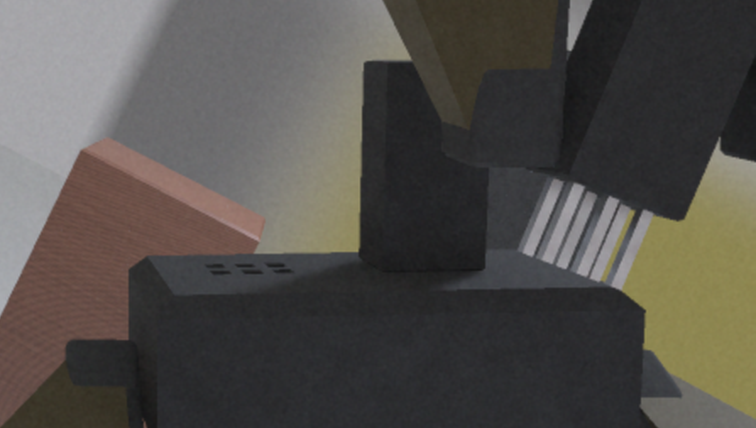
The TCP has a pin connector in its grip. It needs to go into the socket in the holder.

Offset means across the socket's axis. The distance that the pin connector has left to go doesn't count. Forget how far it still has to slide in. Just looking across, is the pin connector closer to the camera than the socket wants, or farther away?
closer
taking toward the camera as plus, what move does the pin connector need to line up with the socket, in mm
-14 mm
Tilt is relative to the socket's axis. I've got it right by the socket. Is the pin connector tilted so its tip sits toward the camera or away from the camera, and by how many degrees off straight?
Tip toward the camera, 8°
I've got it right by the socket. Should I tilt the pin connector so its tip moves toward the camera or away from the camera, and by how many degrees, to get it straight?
Tip away from the camera, 8°
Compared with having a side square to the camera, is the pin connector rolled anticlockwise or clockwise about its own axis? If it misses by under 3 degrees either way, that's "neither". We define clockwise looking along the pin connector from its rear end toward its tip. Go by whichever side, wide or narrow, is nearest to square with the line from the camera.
anticlockwise
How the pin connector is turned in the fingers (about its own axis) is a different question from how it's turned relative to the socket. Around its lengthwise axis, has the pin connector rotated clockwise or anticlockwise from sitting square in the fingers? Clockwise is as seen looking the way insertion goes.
anticlockwise
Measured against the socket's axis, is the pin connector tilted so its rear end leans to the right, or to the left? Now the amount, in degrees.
20 degrees right
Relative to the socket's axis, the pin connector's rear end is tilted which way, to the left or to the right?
right
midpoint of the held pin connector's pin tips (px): (568, 270)
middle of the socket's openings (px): (248, 268)
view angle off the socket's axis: 78 degrees
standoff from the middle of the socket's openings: 4 mm
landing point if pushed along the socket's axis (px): (565, 316)
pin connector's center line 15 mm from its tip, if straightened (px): (575, 106)
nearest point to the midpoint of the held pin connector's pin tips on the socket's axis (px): (249, 230)
